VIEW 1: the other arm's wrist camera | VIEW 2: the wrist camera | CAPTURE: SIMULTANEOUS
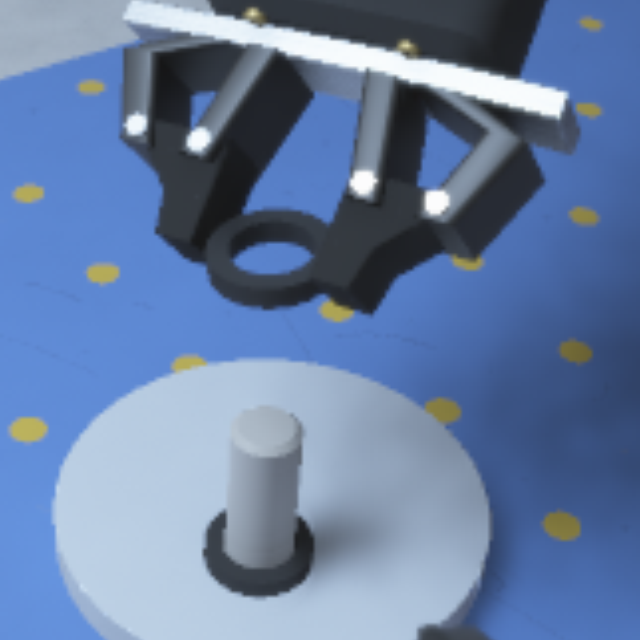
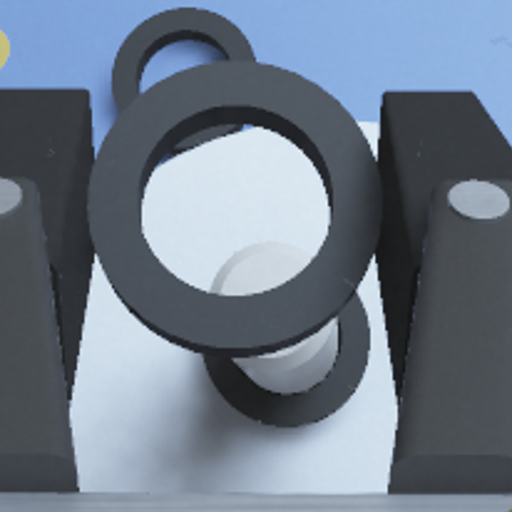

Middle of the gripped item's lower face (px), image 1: (273, 268)
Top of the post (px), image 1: (267, 425)
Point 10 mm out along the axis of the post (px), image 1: (269, 391)
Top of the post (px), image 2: (270, 303)
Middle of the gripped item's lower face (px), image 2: (235, 213)
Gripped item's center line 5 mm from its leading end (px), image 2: (235, 198)
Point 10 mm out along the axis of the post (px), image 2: (265, 292)
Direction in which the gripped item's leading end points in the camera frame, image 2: [-0.01, 0.43, 0.90]
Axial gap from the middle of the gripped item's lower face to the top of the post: 45 mm
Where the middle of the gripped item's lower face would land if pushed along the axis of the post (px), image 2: (266, 285)
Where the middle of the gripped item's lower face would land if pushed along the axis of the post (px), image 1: (263, 432)

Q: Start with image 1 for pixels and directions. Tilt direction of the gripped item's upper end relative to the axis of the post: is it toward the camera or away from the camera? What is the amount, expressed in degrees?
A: Toward, 1°

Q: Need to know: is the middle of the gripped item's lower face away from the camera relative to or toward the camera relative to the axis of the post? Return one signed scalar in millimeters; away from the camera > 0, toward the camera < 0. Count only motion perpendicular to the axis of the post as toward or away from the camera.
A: -2

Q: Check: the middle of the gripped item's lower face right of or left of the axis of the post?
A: Left

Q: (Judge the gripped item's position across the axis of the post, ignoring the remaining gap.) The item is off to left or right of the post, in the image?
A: Left

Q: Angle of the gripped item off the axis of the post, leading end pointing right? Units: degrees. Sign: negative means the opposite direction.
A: 6
